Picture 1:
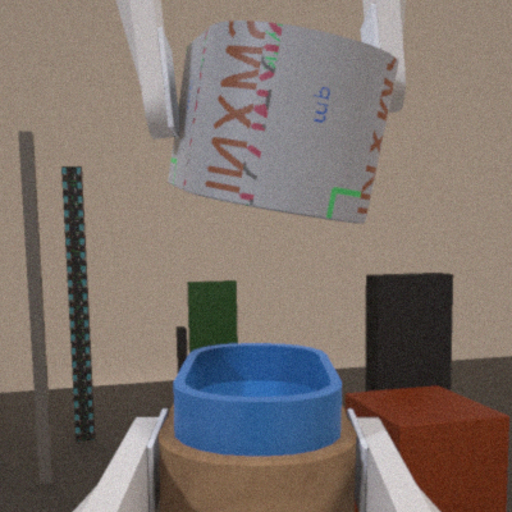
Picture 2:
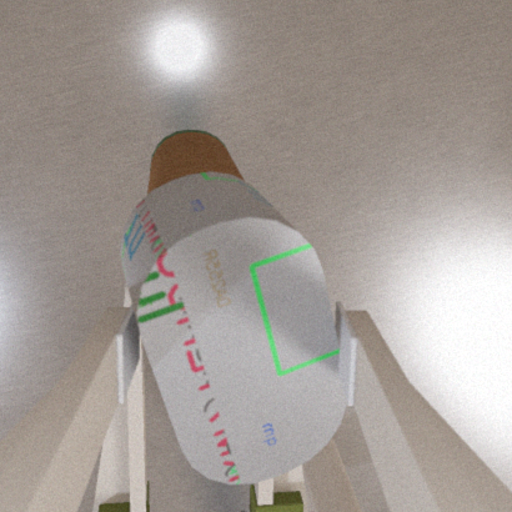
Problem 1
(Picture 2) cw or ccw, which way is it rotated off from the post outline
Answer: ccw
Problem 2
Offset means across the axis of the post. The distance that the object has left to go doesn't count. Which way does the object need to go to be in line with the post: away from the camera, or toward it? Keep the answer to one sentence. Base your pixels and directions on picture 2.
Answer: It needs to go away from the camera.
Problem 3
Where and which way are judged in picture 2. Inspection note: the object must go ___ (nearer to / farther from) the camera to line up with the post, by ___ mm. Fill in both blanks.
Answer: Farther from, 11.4 mm
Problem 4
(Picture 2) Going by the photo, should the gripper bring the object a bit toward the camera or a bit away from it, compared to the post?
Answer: A bit away from the camera, 11.4 mm.
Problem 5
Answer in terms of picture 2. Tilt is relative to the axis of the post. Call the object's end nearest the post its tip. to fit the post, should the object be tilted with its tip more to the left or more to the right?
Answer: right
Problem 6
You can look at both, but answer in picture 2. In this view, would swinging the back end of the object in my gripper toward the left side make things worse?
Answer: No
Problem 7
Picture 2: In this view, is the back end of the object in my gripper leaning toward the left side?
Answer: No
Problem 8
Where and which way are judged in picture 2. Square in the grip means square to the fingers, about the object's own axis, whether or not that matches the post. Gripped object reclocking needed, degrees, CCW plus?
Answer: -15°
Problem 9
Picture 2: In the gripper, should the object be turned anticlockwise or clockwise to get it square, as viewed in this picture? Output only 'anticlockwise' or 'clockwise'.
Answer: clockwise
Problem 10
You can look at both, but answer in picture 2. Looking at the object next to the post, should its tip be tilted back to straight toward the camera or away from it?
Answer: Its tip should be tilted back away from the camera.
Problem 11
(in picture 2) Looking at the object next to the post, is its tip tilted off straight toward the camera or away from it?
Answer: Its tip is tilted off toward the camera.
